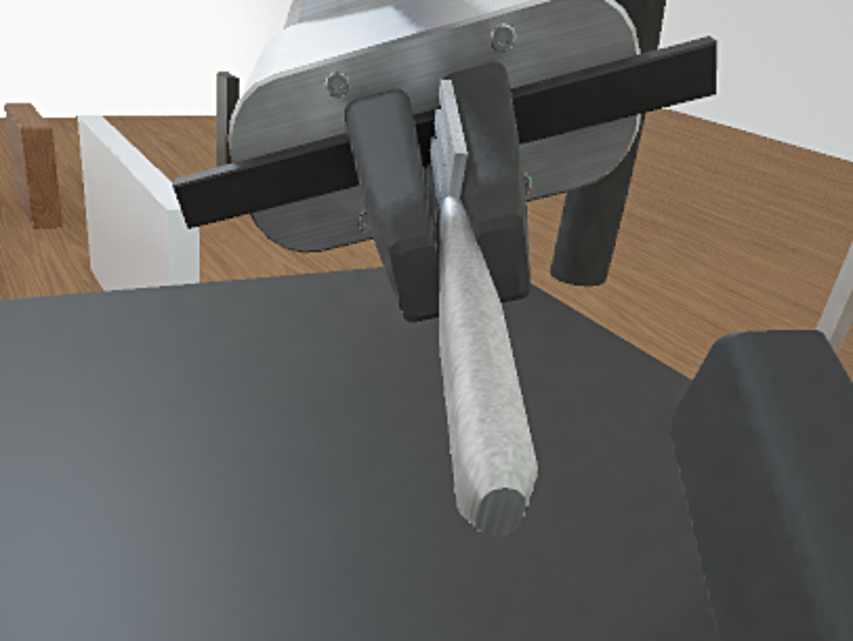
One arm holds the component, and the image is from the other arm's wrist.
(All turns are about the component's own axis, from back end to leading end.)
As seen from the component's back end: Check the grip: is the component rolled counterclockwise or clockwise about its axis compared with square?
Counterclockwise
